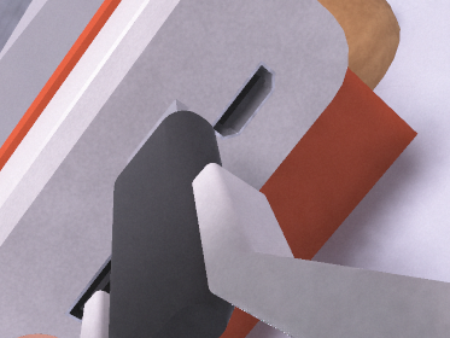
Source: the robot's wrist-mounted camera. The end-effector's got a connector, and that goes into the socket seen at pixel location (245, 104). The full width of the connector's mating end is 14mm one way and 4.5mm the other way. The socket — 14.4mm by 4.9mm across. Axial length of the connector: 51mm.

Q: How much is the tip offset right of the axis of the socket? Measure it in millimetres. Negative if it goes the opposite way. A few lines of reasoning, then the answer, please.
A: Tip at (161, 136), socket at (245, 104)
Gap along the axis ≈ 8.1 mm
Pushed straight in, it lands at (149, 123)
Its miss has a component of 96.2 px left
Scale that way ≈ 5.17 px/mm
Offset = 96.2 / 5.17 = 18.6 mm
Final answer: -18.6
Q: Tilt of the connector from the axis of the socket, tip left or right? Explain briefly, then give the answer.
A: Tip at (161, 136)
30 mm back along its center line: (169, 238)
If it were straight, that would be at (222, 198)
The difference has a component of 48.7 px left
At about 7.08 px/mm, that's 48.7 / 7.08 = 6.9 mm
Its tail end leans asin(6.9 / 30) = 13° that way, so its tip points right
Final answer: Right
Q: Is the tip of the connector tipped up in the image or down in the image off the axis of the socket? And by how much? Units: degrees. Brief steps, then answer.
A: Tip at (161, 136)
30 mm back along its center line: (169, 238)
If it were straight, that would be at (222, 198)
The difference has a component of 39.3 px down in the image
At about 6.82 px/mm, that's 39.3 / 6.82 = 5.8 mm
Its tail end leans asin(5.8 / 30) = 11° that way, so its tip points up in the image
Final answer: Up, 11 degrees
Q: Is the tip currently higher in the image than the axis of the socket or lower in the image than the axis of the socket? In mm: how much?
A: Lower, 2.5 mm
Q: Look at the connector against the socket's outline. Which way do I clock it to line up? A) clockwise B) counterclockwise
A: A
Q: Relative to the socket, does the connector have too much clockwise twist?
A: No.
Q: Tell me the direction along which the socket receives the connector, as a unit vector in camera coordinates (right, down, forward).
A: [-0.25, -0.41, 0.88]
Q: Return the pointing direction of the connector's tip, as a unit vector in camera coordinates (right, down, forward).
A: [-0.01, -0.59, 0.80]
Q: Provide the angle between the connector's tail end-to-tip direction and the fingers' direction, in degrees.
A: 0 degrees
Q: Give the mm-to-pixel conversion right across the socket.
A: 5.0
